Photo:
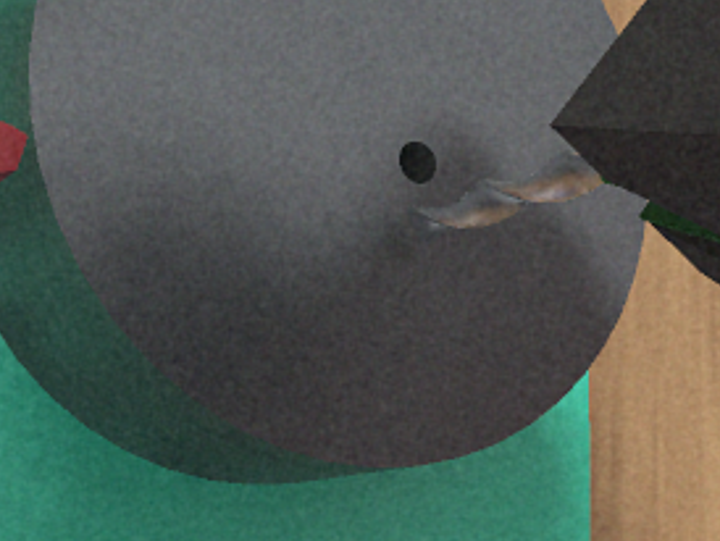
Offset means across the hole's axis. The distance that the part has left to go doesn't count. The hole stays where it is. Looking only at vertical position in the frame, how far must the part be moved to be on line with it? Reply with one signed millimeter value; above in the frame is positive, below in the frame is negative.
+6.8 mm
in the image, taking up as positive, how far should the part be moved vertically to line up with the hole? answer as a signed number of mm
+6.8 mm
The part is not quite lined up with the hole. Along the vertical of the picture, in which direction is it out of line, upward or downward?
Downward
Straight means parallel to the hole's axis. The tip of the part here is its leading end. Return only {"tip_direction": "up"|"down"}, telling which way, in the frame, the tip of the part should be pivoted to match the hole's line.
{"tip_direction": "down"}
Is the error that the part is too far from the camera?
No
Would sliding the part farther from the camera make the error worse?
No
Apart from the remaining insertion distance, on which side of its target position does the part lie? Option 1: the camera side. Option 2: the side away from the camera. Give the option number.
1
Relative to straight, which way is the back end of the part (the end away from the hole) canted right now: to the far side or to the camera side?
Far side
